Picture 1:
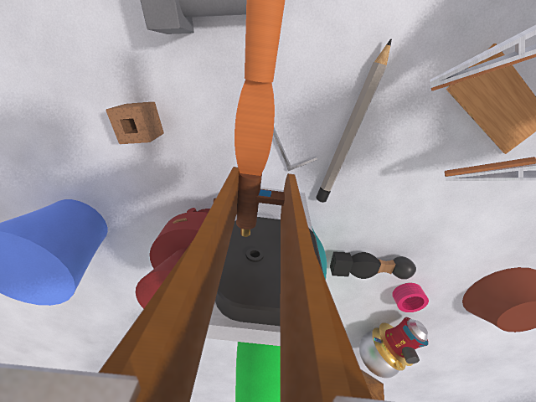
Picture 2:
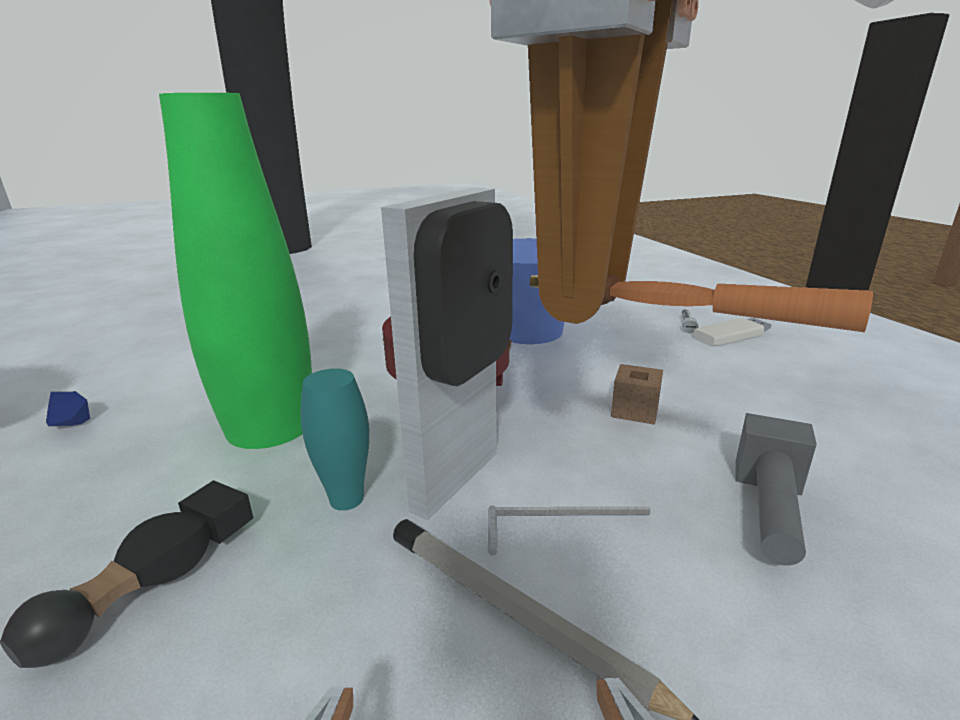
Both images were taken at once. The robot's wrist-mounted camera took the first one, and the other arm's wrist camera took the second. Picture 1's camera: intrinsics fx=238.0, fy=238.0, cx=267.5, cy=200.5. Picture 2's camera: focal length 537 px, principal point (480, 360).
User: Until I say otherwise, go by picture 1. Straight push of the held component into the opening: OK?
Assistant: No. Tilt the held component's rear end 3° further from the camera, pivoting on its tip. Move the held component 4.8 mm to the right. Then guide it straight in.
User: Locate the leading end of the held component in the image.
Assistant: (245, 233)
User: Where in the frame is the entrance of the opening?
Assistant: (254, 253)
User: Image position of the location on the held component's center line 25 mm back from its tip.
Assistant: (250, 179)
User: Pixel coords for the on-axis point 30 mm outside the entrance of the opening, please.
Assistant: (262, 192)
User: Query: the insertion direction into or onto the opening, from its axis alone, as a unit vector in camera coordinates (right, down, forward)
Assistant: [-0.12, 0.85, 0.51]
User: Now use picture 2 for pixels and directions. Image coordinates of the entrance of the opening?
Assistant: (496, 281)
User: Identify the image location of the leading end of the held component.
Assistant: (531, 281)
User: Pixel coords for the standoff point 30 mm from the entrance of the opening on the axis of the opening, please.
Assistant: (581, 295)
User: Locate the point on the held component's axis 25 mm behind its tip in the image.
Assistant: (606, 287)
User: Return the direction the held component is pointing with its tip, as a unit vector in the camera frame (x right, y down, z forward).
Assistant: [-0.84, -0.16, 0.52]
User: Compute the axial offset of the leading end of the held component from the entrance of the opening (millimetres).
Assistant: 10.7
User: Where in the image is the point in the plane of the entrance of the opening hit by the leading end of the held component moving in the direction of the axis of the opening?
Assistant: (503, 276)
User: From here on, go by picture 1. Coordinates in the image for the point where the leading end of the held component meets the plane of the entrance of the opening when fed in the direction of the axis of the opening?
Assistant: (243, 253)
